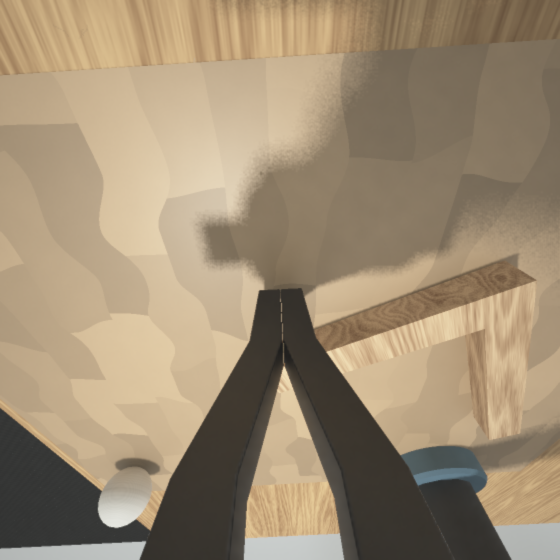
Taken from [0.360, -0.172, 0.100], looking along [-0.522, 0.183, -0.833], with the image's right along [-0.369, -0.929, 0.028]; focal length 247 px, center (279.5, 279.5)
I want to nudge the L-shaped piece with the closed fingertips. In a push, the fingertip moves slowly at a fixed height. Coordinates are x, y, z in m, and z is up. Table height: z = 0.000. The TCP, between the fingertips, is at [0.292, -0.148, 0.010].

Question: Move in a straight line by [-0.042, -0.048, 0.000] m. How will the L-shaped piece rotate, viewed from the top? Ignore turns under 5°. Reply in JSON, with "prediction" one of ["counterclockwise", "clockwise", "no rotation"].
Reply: {"prediction": "no rotation"}

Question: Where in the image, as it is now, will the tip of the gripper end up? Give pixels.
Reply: [396, 334]

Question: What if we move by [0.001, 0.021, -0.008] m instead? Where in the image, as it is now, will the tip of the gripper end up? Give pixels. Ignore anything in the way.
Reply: [240, 303]

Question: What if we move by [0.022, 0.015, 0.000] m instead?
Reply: [228, 276]

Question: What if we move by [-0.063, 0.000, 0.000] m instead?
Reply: [319, 379]

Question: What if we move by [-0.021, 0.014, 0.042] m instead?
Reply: [271, 424]

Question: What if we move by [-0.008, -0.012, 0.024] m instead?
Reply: [319, 346]
